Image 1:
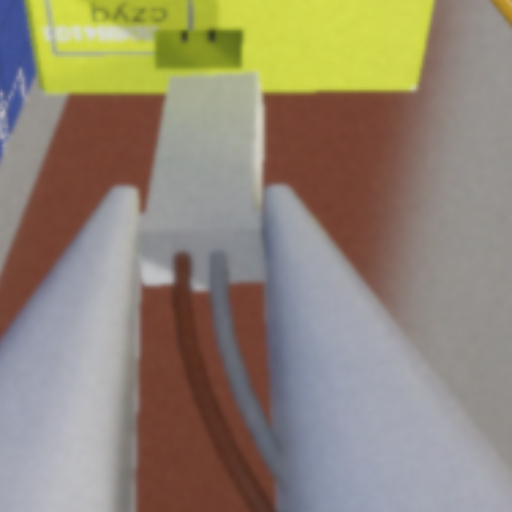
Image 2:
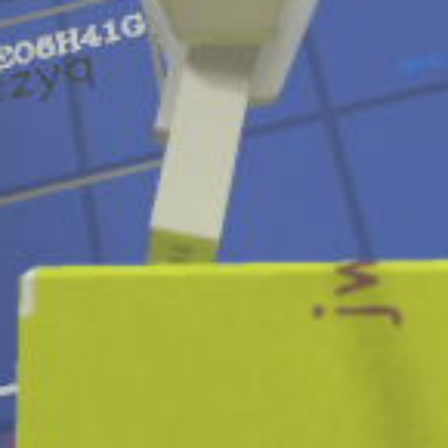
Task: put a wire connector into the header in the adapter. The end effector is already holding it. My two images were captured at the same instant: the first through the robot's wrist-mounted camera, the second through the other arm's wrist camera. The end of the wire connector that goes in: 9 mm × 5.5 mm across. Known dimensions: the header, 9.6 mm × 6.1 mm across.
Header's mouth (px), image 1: [198, 49]
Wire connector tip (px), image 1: [216, 94]
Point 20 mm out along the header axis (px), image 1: [200, 208]
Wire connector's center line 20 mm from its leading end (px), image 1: [202, 242]
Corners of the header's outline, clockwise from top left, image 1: [152, 29], [243, 28], [242, 68], [154, 69]
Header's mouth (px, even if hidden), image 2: [178, 340]
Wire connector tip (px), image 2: [180, 255]
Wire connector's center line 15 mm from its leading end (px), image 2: [214, 92]
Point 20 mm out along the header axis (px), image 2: [178, 110]
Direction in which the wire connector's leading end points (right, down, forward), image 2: [-0.17, 0.95, -0.27]
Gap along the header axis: 6.7 mm
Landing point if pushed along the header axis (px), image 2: [180, 335]
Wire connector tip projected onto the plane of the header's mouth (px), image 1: [215, 47]

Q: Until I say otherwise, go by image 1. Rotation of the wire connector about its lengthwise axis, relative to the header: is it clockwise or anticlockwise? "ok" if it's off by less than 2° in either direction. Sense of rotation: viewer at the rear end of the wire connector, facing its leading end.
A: Anticlockwise

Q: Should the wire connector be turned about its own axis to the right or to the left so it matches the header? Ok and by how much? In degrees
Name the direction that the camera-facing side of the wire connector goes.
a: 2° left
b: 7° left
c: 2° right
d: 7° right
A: d

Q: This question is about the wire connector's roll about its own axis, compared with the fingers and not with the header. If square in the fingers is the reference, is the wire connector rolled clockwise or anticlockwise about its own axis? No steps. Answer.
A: Anticlockwise

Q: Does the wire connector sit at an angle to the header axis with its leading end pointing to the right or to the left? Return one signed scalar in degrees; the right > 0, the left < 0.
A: 5

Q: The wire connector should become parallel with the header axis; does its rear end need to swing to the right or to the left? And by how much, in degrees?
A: Right, 5°

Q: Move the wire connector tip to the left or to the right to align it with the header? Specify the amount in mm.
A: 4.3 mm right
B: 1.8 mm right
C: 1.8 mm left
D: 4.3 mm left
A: C

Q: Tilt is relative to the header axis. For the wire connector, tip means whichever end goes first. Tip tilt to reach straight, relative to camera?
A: 11° toward the camera.

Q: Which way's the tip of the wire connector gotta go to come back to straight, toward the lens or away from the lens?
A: Toward

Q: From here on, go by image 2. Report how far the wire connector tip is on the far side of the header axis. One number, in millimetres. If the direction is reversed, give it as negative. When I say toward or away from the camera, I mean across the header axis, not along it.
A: -1.8

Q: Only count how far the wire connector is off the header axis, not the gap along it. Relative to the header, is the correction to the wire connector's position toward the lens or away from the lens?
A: Away from the lens
